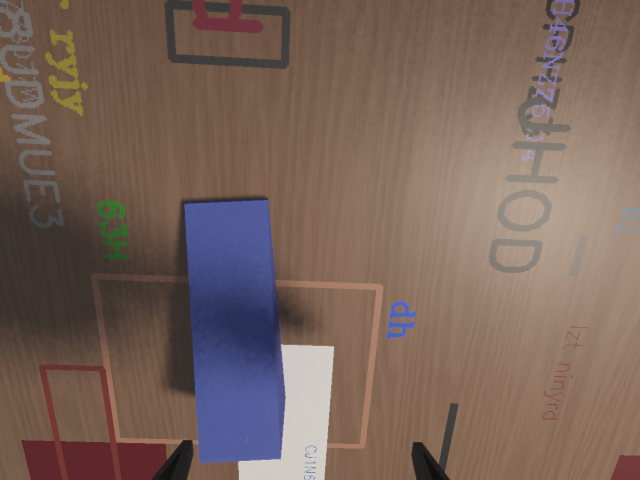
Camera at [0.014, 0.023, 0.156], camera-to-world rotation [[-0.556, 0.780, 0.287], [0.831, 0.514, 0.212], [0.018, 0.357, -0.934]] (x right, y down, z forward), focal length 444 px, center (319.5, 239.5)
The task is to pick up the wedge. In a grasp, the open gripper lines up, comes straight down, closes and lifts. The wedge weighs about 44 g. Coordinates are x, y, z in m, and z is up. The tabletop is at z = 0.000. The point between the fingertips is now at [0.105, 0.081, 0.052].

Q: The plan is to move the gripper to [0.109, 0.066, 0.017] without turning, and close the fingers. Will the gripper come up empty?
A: No.

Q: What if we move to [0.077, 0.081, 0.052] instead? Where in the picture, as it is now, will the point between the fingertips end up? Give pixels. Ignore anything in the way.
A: [356, 384]

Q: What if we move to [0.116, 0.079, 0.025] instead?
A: [286, 406]

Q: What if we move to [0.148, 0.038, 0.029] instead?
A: [141, 425]

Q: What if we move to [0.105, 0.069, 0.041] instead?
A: [274, 407]

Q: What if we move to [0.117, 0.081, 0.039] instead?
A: [285, 440]

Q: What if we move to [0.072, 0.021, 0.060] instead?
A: [168, 279]

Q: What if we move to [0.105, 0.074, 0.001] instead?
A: [291, 342]
